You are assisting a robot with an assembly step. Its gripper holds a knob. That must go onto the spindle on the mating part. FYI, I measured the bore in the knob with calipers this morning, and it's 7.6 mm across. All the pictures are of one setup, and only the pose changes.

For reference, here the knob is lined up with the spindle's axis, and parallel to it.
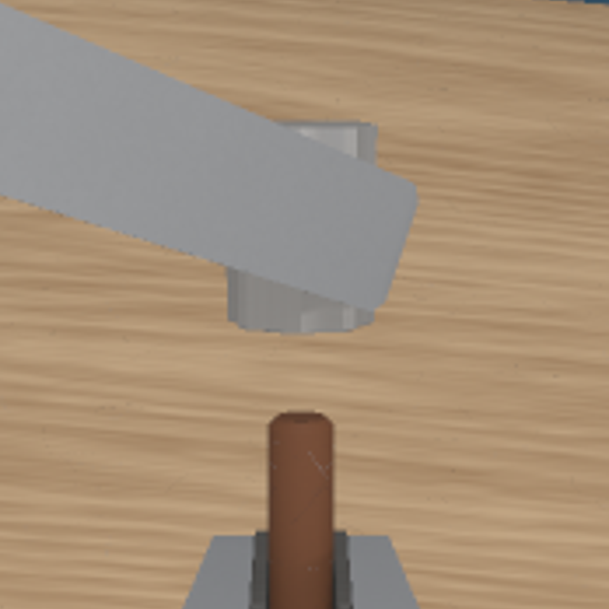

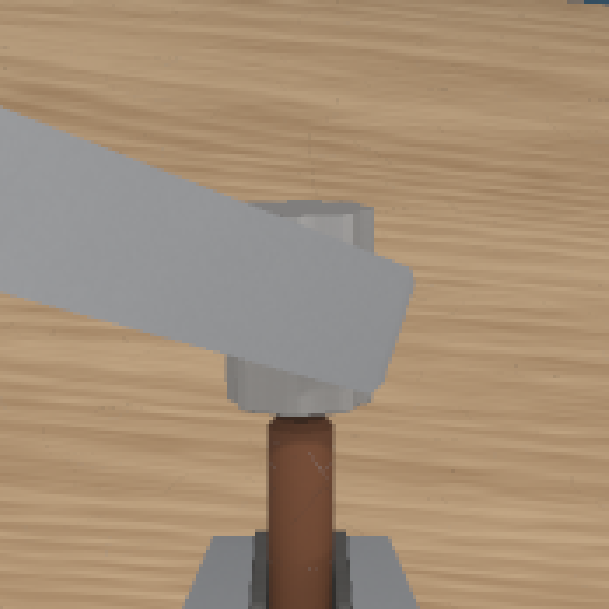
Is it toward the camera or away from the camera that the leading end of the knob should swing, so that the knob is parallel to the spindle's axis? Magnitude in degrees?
0°
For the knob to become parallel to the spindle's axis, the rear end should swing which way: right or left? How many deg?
0°
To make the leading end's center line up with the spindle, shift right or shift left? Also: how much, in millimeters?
right, 0.1 mm
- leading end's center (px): (299, 399)
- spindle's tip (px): (301, 416)
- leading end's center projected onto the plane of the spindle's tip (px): (299, 417)
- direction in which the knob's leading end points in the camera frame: [0.00, 0.97, 0.26]

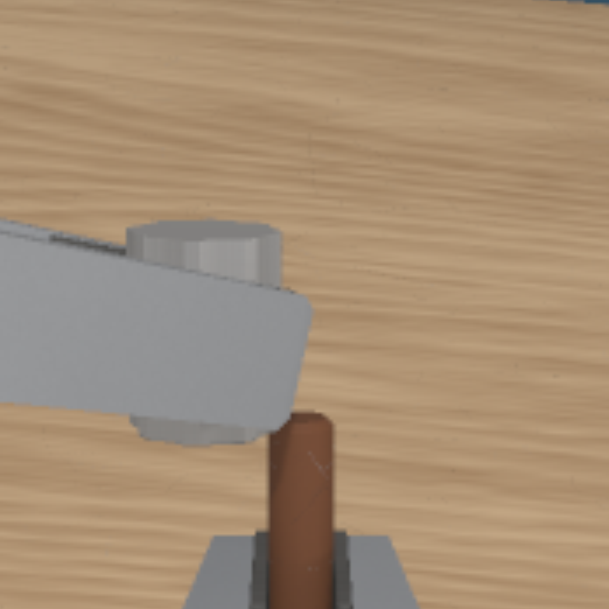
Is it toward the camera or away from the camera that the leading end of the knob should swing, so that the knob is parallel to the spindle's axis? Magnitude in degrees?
toward, 1°
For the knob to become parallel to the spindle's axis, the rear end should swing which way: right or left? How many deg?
left, 1°
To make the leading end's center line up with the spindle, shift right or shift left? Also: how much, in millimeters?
right, 10.3 mm
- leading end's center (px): (205, 427)
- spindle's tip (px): (301, 416)
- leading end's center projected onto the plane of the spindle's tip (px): (205, 429)
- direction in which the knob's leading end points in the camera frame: [-0.01, 0.96, 0.27]

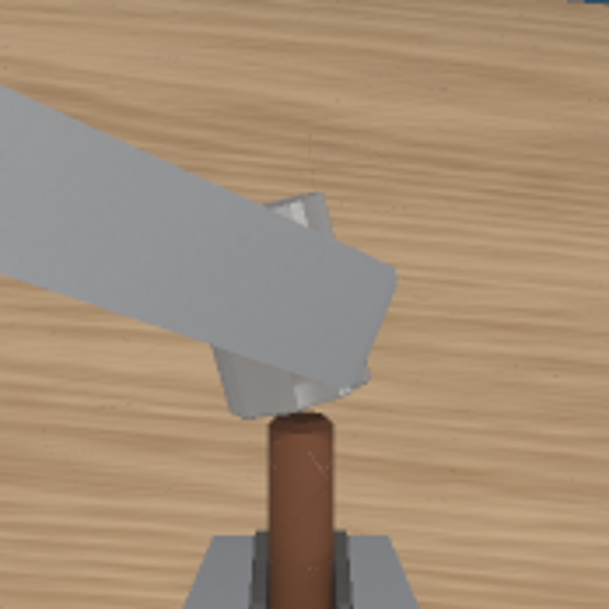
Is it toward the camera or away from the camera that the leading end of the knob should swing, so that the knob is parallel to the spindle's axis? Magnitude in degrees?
away, 3°
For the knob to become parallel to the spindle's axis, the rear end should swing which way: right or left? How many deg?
right, 15°
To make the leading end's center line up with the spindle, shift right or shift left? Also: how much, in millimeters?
0.0 mm
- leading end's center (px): (300, 397)
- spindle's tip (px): (301, 416)
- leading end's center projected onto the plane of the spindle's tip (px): (300, 416)
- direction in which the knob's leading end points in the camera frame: [0.26, 0.94, 0.21]

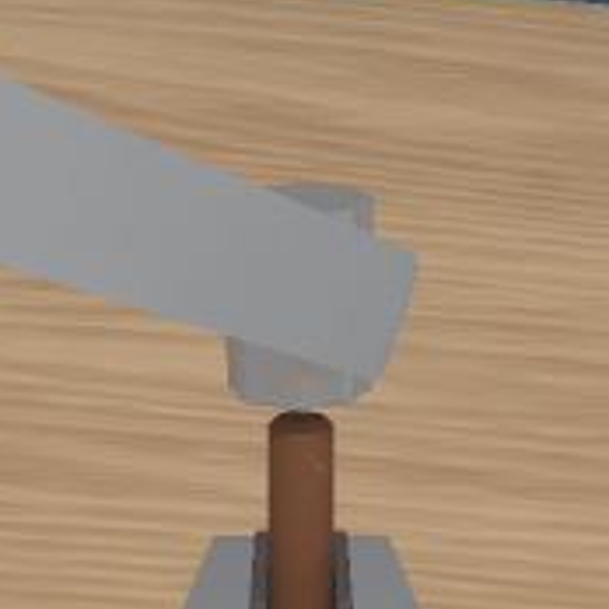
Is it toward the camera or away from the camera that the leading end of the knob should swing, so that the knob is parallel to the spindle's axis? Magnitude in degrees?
toward, 6°
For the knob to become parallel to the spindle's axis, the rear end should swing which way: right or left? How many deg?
right, 1°
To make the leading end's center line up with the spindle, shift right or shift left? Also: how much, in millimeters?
right, 0.1 mm
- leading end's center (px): (300, 387)
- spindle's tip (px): (301, 416)
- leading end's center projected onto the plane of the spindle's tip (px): (300, 416)
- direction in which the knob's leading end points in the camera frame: [0.01, 0.93, 0.36]

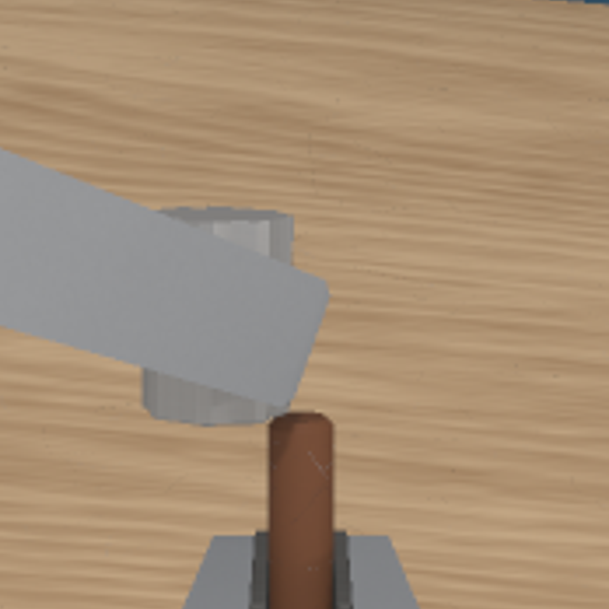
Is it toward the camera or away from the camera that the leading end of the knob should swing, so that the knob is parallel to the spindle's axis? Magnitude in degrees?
away, 1°
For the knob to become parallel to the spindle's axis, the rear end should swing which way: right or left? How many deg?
left, 1°
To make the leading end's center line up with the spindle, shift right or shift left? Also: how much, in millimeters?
right, 9.3 mm
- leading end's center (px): (215, 410)
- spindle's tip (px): (301, 416)
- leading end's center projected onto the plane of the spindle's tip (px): (215, 424)
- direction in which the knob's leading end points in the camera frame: [-0.02, 0.97, 0.24]

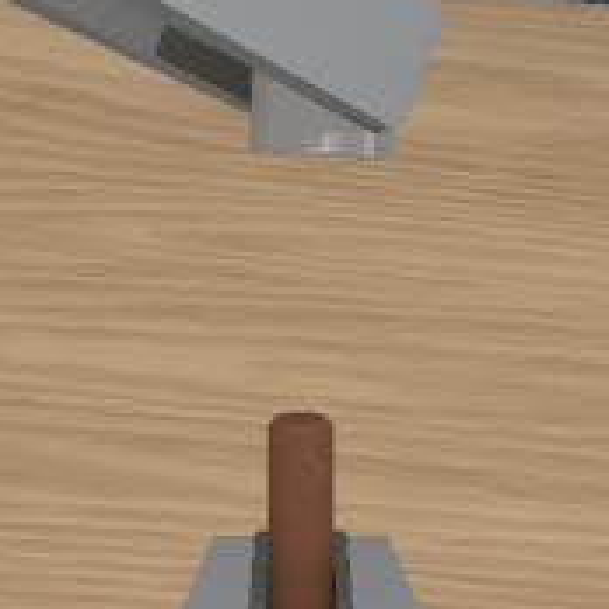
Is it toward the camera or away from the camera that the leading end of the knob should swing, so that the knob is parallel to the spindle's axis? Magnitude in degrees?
away, 5°
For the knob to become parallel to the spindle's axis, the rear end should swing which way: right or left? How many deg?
left, 4°
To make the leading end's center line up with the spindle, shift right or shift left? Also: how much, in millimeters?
left, 2.1 mm
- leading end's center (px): (320, 155)
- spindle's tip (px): (301, 416)
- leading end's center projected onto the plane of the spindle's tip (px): (320, 400)
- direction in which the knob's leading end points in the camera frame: [-0.06, 0.98, 0.17]

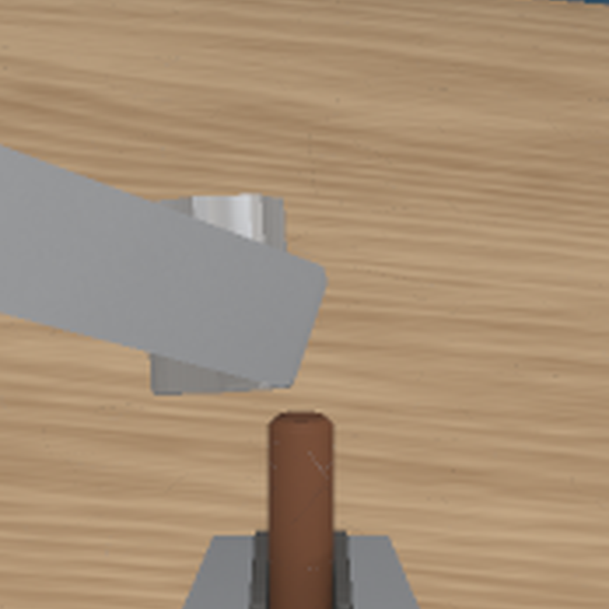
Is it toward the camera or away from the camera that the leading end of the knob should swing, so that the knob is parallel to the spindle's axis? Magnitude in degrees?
away, 11°
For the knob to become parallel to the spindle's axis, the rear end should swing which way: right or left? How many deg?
right, 3°
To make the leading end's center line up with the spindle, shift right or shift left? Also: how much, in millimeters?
right, 8.6 mm
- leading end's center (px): (222, 391)
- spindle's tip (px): (301, 416)
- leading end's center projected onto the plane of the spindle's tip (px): (223, 408)
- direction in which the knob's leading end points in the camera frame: [0.05, 1.00, 0.06]
